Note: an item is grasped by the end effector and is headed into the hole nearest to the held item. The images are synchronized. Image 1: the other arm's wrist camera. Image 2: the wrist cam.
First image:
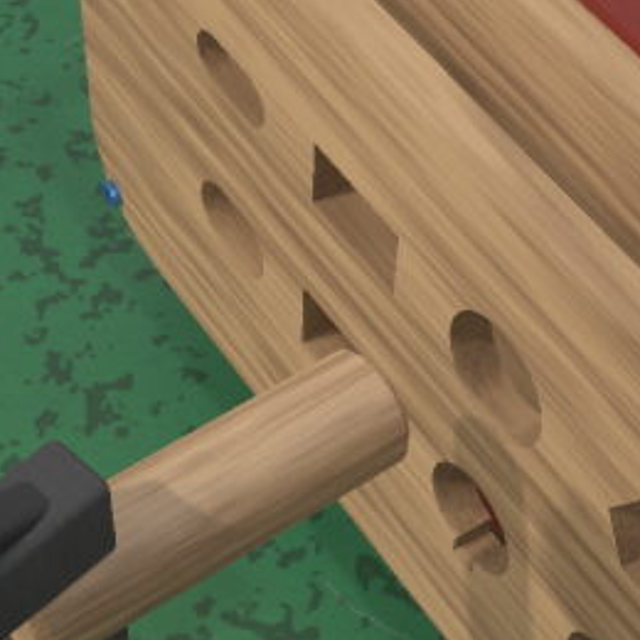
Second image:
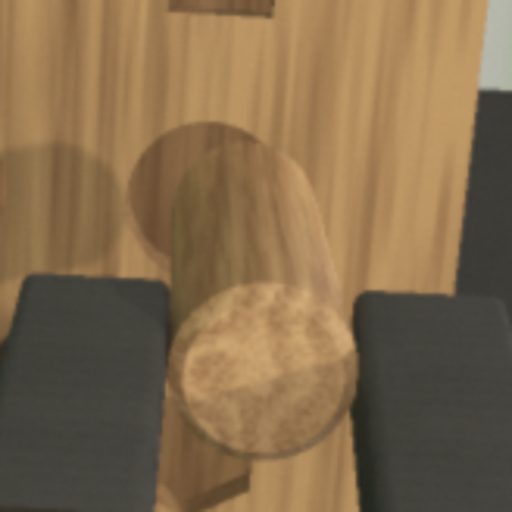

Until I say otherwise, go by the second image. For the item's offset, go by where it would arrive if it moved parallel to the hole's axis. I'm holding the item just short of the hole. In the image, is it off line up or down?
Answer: up
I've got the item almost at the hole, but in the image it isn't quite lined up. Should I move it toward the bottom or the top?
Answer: bottom
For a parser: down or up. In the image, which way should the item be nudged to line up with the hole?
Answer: down
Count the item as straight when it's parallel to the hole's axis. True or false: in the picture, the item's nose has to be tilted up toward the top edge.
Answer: False
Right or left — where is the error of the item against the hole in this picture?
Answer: Right
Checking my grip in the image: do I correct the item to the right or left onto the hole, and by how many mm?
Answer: Left, 3.2 mm
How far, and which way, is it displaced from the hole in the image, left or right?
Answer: 3.2 mm right
